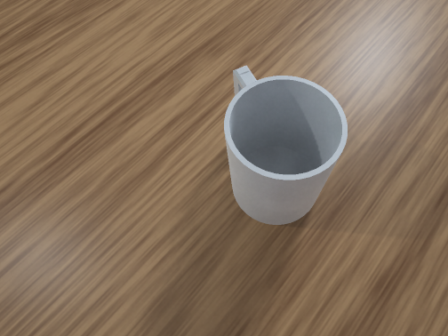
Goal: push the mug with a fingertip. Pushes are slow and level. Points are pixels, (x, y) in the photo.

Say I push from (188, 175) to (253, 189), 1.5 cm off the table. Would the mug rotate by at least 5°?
Yes.
